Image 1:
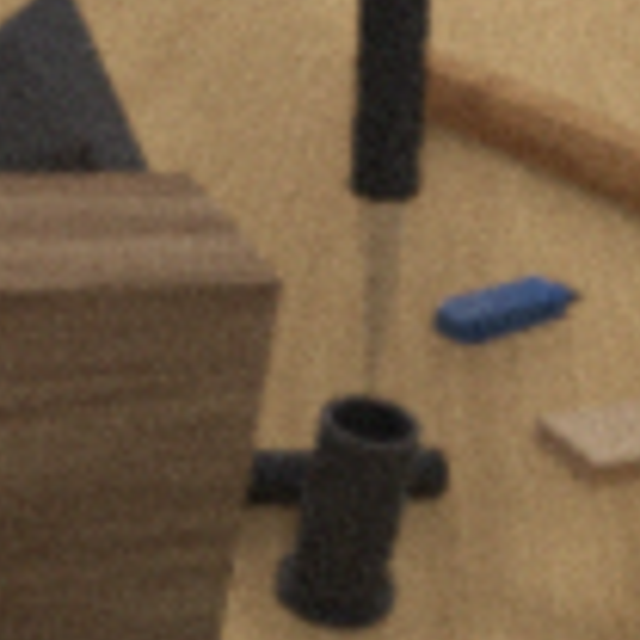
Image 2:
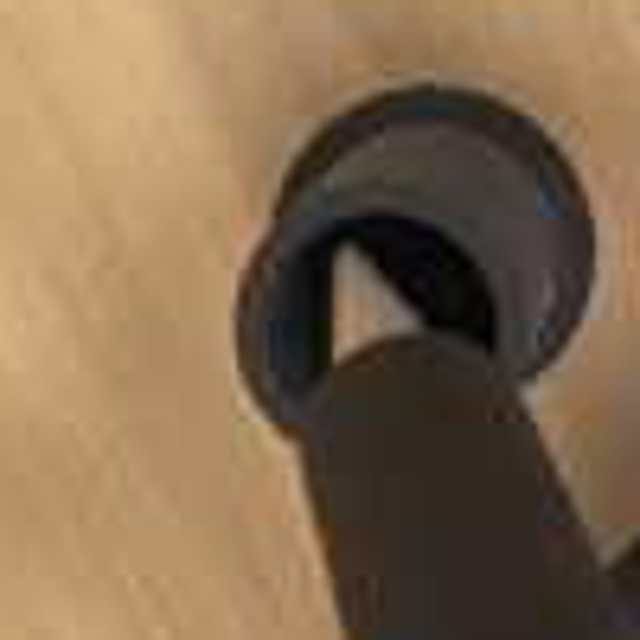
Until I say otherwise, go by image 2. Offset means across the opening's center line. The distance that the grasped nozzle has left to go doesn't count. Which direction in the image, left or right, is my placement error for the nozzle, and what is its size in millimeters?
Left, 1 mm
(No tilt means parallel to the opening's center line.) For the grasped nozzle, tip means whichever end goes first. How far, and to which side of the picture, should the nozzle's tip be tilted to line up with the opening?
11.5° to the right
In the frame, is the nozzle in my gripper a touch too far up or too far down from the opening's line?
up
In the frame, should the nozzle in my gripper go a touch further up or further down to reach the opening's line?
down
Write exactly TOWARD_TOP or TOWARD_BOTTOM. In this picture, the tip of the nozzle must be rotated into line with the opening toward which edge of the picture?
TOWARD_BOTTOM
